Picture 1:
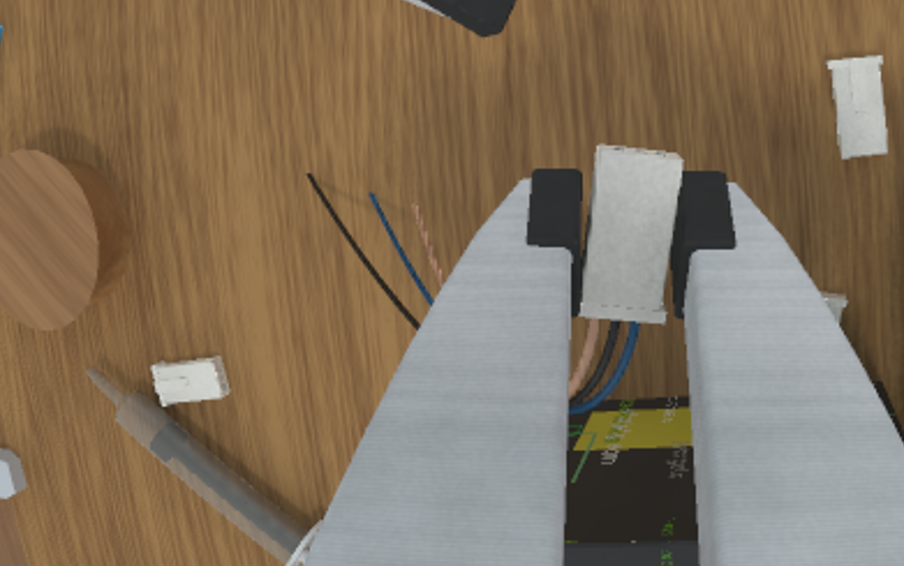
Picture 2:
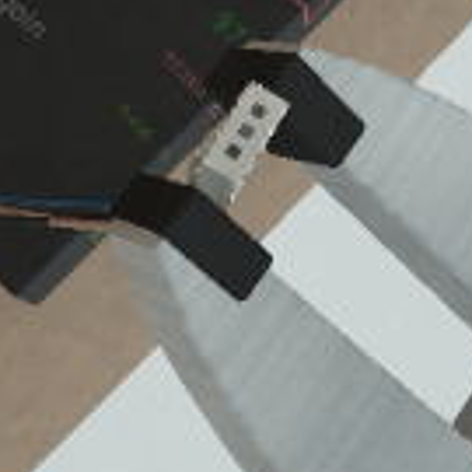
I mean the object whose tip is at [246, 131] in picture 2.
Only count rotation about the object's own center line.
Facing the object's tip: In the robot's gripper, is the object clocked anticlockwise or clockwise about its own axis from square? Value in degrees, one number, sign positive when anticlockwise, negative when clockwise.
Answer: 5
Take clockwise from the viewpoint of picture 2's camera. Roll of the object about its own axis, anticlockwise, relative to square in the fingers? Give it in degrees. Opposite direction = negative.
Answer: 5
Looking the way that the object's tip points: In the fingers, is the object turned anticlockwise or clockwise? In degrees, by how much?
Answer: 5° clockwise
